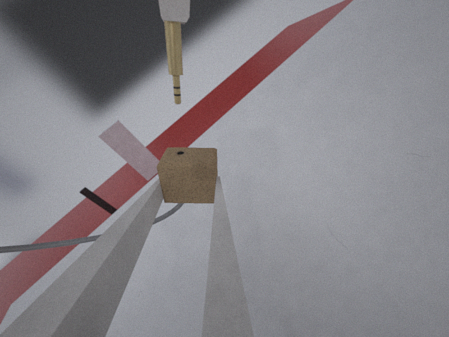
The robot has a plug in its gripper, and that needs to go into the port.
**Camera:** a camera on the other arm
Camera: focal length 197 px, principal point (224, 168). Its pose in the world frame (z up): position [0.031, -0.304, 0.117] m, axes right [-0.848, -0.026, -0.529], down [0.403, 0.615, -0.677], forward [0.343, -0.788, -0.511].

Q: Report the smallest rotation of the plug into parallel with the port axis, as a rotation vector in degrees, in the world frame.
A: [-1, 3, 0]
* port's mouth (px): (180, 153)
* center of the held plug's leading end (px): (177, 103)
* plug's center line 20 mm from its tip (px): (175, 60)
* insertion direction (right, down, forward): [0.00, 0.84, 0.54]
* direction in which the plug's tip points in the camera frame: [-0.06, 0.85, 0.53]

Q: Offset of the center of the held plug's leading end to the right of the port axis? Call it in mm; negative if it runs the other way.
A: +2.0

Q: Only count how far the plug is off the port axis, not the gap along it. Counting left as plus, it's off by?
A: -2.0 mm

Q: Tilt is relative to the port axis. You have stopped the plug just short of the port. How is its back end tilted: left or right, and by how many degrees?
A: Right, 3°

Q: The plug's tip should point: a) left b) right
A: b
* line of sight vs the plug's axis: 76°

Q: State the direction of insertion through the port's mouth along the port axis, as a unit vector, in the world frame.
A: [0.53, 0.09, -0.85]
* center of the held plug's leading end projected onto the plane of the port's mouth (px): (184, 152)
